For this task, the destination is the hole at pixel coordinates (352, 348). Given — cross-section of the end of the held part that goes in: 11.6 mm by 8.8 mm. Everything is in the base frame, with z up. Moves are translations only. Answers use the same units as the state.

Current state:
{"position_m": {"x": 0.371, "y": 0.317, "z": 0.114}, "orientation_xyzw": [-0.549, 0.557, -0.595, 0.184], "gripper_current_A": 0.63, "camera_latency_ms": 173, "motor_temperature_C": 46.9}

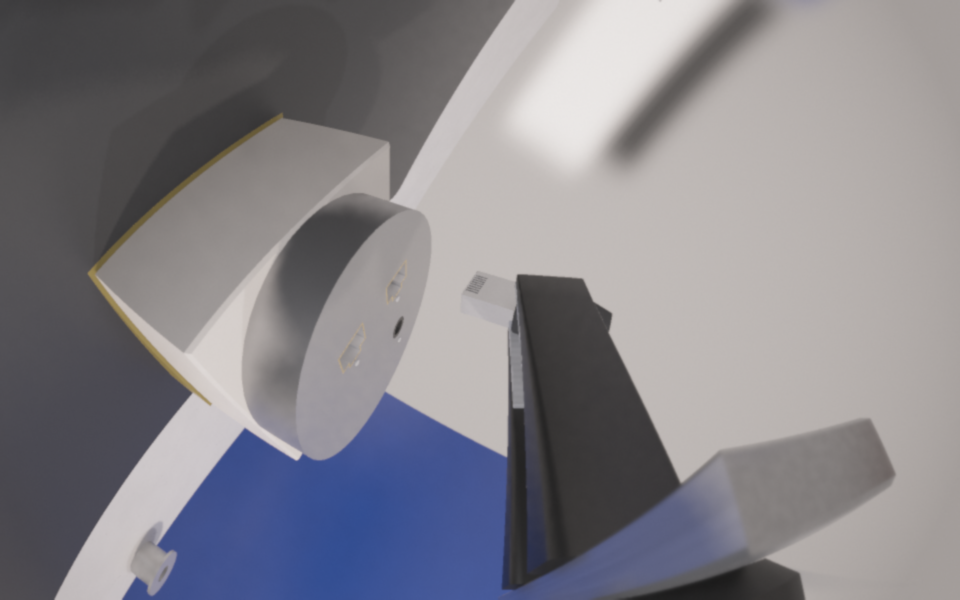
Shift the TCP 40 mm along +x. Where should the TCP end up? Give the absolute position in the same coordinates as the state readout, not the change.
{"x": 0.411, "y": 0.317, "z": 0.114}
